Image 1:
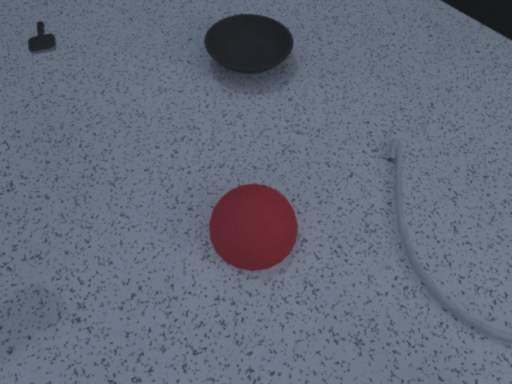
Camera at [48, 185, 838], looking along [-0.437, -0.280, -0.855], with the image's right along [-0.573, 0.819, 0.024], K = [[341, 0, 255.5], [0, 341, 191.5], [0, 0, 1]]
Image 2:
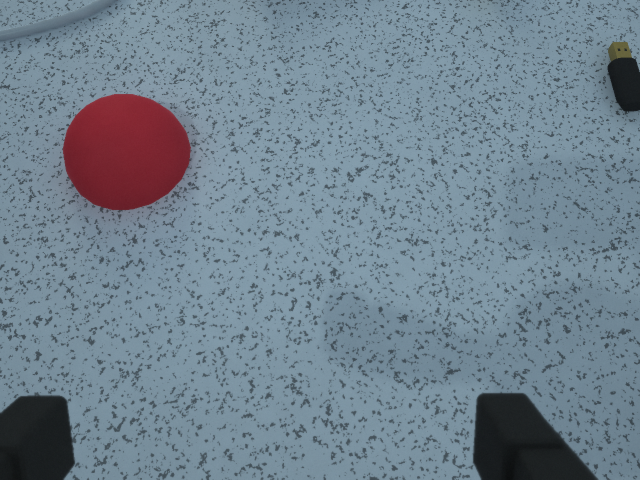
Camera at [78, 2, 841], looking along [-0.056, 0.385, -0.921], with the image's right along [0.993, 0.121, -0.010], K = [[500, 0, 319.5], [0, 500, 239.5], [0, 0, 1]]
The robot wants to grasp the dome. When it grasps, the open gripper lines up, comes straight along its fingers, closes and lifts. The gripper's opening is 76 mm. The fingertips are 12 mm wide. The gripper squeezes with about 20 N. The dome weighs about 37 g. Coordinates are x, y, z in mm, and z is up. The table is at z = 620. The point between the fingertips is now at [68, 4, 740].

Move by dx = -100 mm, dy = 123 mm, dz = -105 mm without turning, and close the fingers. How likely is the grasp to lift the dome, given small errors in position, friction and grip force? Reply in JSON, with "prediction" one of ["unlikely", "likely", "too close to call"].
{"prediction": "too close to call"}

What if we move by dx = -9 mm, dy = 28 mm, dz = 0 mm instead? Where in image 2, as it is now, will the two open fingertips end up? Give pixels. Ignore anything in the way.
[71, 285] and [429, 282]

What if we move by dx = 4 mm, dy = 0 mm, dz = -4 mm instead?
[99, 434] and [488, 432]

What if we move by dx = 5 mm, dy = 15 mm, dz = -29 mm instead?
[164, 375] and [463, 373]

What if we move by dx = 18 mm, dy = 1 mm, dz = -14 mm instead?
[184, 437] and [539, 435]

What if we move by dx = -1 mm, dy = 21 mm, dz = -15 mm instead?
[124, 338] and [452, 336]
